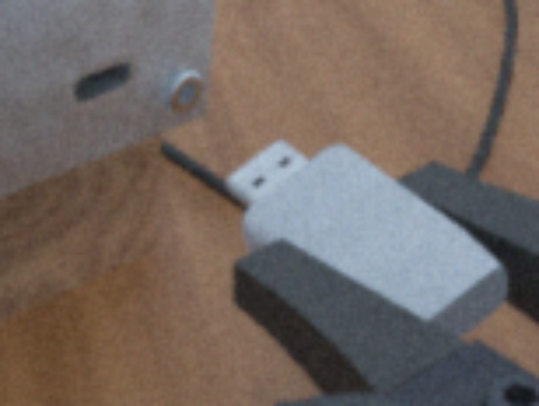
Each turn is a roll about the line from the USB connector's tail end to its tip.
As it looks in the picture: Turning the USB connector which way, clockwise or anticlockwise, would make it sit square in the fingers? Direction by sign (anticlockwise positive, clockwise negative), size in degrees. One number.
-19.7
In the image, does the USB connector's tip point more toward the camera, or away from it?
Away
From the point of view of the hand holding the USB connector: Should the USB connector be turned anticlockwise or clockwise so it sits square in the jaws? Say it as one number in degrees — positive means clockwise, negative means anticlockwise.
19.7
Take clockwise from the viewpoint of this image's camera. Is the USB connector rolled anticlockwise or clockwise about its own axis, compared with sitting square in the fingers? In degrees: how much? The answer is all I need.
19.7° anticlockwise
